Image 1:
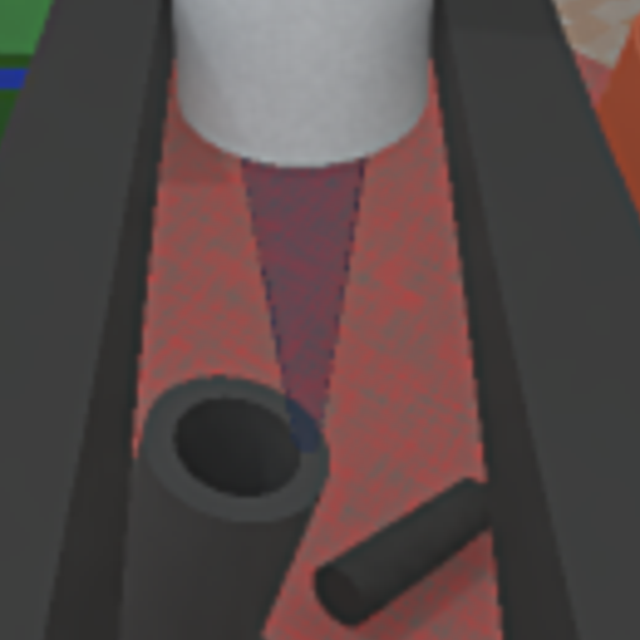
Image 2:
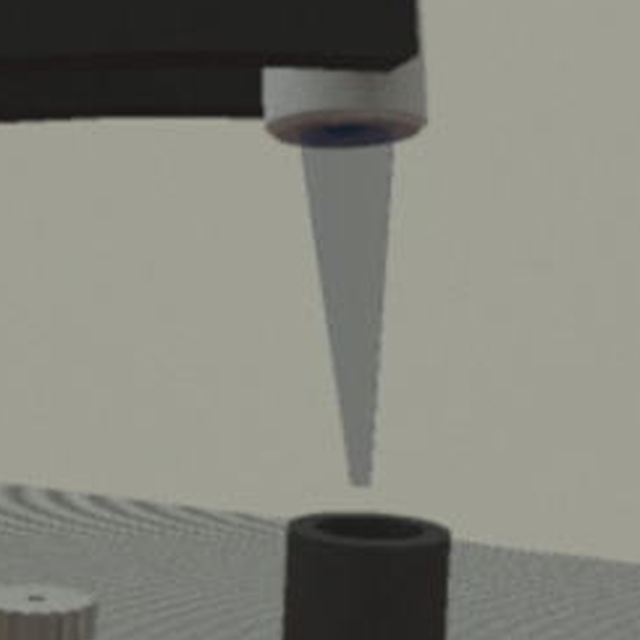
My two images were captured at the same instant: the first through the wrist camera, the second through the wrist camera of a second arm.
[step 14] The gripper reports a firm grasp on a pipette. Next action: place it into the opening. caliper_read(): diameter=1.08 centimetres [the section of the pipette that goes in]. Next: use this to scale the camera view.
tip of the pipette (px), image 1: (307,444)
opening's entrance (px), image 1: (237,445)
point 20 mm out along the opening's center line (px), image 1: (286,299)
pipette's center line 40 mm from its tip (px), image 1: (302,82)
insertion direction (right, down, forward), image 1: [-0.26, 0.84, 0.47]
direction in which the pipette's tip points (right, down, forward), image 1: [-0.01, 0.87, 0.49]
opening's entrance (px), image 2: (369,528)
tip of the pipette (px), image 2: (360,485)
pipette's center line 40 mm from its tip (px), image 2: (346,120)
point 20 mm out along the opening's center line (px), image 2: (377,346)
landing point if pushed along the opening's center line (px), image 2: (358,539)
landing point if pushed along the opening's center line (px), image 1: (292,482)

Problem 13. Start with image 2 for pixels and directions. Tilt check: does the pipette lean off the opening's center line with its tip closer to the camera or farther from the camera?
closer

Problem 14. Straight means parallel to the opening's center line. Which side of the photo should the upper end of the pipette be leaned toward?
The right.

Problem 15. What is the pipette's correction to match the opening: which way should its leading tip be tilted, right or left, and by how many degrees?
Left, 5 degrees

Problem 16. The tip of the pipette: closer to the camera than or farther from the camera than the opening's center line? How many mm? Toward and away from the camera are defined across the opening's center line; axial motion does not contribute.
closer, 6 mm
